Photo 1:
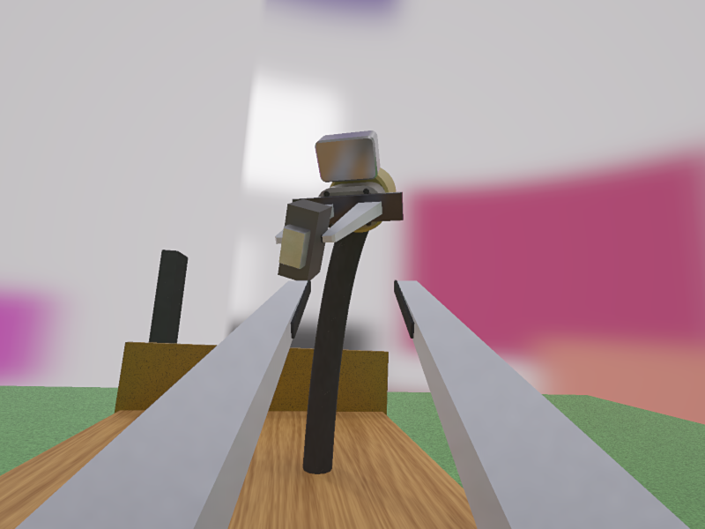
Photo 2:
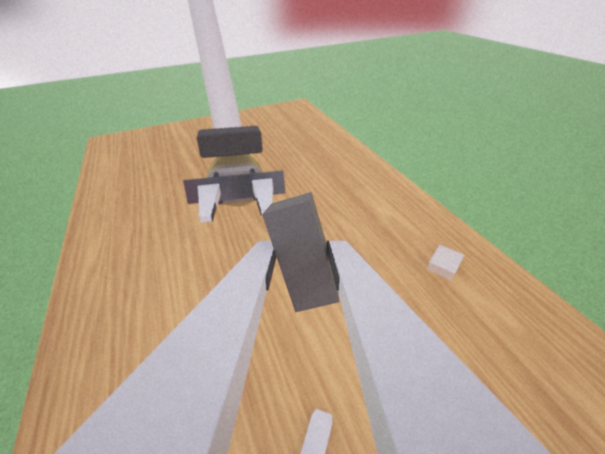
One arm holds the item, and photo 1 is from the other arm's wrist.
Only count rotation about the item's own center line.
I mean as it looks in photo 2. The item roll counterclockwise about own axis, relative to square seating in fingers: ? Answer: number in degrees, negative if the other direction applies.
17
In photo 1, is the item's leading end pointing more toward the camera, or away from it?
Toward
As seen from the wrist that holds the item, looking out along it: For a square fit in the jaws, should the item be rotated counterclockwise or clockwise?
Clockwise
